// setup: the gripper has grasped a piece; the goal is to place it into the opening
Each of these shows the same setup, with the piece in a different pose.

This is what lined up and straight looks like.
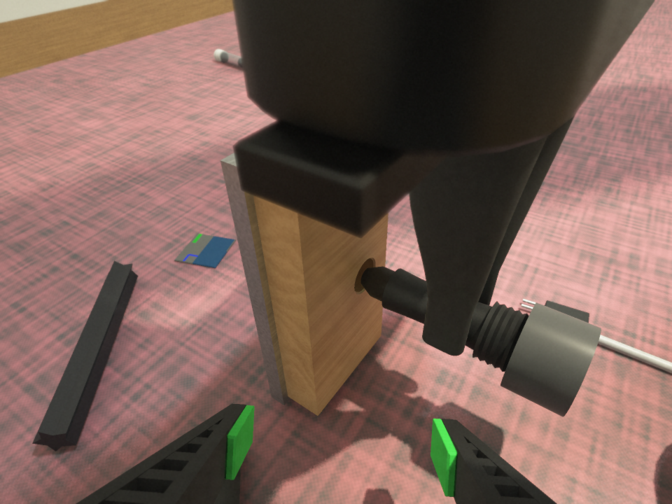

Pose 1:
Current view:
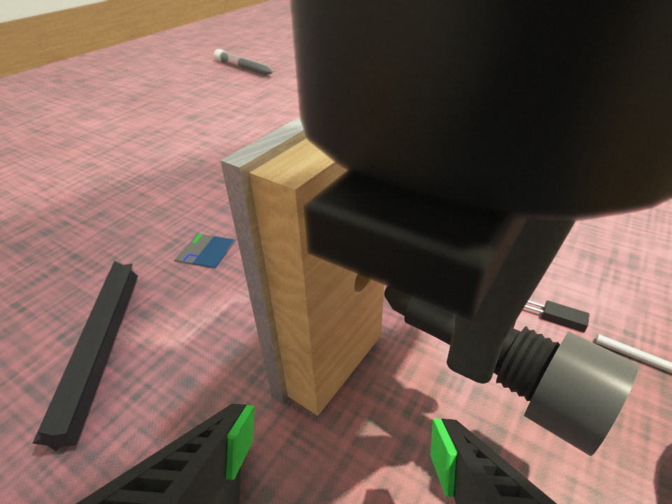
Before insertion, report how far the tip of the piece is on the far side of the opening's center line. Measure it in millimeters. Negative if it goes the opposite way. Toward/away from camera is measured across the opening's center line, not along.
0
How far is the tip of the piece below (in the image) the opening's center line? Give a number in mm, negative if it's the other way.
1
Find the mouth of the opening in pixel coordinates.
(365, 276)

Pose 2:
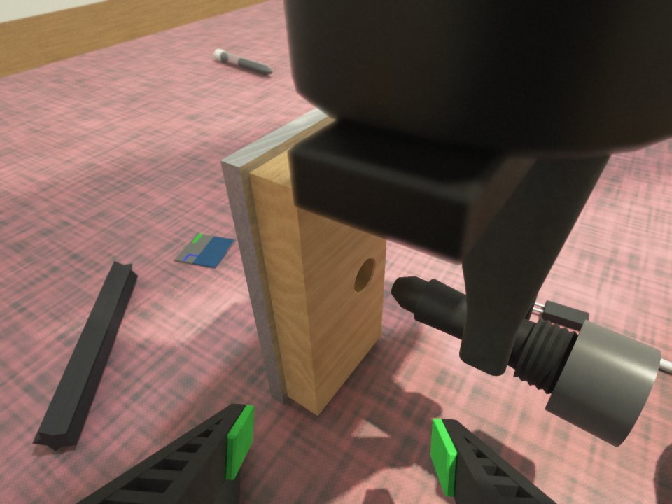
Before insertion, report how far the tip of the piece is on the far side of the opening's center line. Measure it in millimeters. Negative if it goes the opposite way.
-3
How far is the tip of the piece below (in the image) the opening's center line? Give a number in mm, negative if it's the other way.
-1
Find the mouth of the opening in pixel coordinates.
(365, 276)

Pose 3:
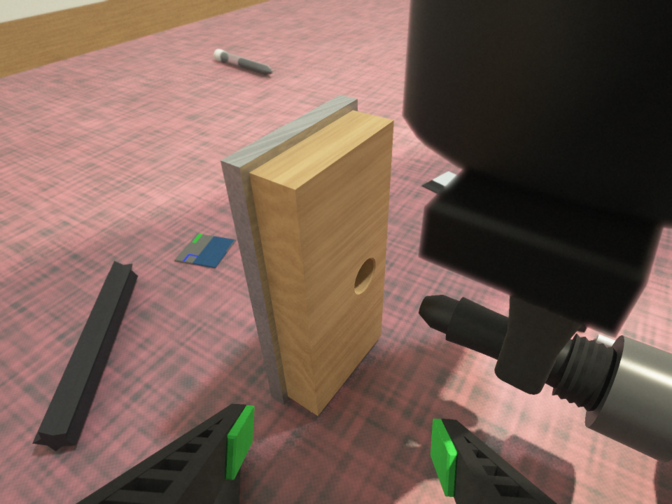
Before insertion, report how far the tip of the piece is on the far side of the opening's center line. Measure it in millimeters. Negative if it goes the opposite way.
-1
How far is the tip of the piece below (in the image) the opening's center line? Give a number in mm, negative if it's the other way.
1
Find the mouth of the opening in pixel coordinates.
(365, 276)
